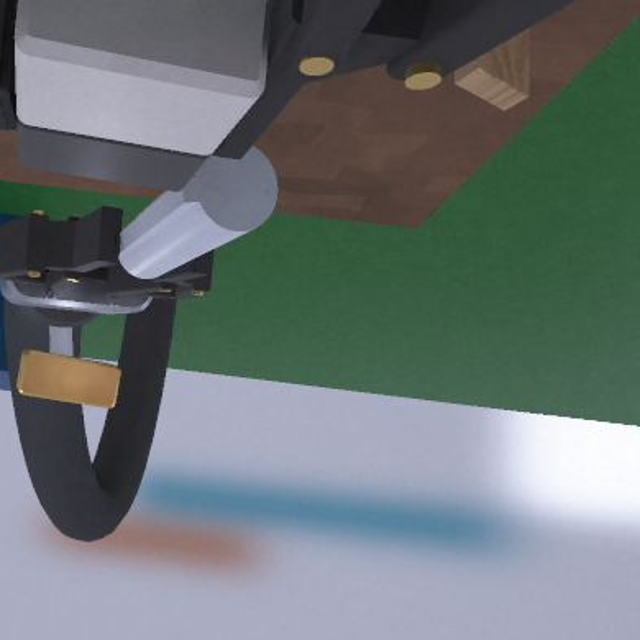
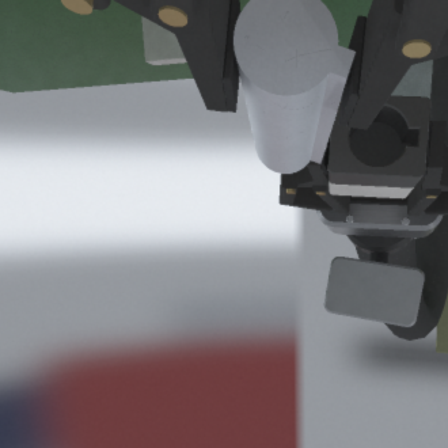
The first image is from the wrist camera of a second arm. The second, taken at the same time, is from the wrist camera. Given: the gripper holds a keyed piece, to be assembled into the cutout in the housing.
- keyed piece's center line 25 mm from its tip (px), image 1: (198, 213)
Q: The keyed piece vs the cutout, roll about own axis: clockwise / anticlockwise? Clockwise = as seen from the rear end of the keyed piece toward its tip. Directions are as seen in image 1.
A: clockwise
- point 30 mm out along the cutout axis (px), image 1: (93, 162)
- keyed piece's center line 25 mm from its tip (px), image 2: (285, 120)
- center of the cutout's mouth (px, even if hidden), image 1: (109, 112)
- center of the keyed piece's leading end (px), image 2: (285, 143)
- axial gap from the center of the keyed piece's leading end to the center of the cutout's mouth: 10.4 mm
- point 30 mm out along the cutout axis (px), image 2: (387, 106)
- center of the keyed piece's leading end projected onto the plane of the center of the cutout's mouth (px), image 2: (287, 150)
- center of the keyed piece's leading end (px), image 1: (237, 186)
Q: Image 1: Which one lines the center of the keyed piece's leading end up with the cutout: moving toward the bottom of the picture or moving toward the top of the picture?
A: up
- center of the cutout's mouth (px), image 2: (379, 135)
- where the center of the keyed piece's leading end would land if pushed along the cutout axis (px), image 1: (253, 171)
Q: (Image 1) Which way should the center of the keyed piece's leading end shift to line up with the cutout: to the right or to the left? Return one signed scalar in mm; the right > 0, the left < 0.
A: -33.2
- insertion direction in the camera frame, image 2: [0.08, -0.07, 0.99]
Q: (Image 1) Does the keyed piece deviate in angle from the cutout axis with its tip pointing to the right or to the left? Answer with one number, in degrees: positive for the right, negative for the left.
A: +5.7
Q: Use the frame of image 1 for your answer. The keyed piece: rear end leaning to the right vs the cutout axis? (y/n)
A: no
